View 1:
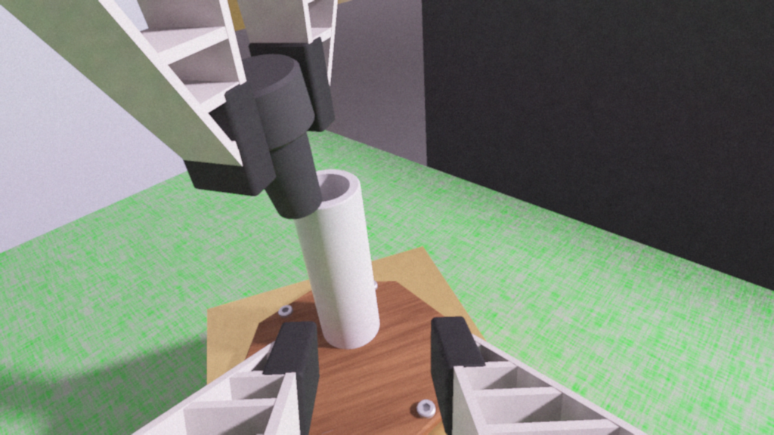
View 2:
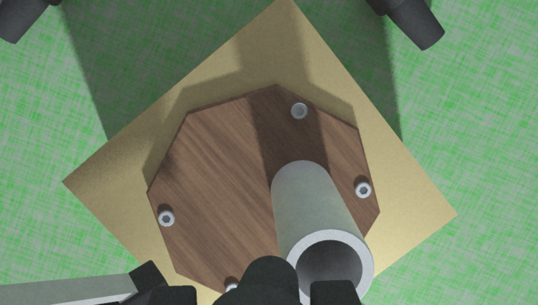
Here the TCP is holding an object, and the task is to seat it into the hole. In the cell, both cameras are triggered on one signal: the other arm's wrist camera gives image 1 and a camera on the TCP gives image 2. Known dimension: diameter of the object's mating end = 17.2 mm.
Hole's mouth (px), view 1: (323, 187)
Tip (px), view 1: (299, 203)
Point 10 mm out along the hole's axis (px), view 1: (318, 160)
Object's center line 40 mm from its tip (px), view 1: (250, 78)
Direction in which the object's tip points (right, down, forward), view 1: [0.16, 0.73, 0.67]
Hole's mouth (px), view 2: (328, 271)
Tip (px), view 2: (270, 281)
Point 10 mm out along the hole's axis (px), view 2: (334, 289)
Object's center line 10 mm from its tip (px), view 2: (267, 299)
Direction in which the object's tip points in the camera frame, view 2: [0.09, -0.21, 0.97]
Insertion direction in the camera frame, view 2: [-0.04, -0.24, 0.97]
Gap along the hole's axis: 3.8 mm
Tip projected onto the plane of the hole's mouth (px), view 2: (270, 274)
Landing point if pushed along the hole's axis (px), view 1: (302, 213)

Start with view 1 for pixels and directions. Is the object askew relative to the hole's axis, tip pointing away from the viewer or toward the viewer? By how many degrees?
Away, 5°

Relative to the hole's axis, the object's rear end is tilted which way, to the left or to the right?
Left

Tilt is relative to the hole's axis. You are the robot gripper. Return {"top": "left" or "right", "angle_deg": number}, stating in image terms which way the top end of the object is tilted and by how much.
{"top": "left", "angle_deg": 6}

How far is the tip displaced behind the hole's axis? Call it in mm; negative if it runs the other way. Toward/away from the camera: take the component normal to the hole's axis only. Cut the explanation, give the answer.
-13.0

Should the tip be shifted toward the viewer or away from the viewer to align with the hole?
Away
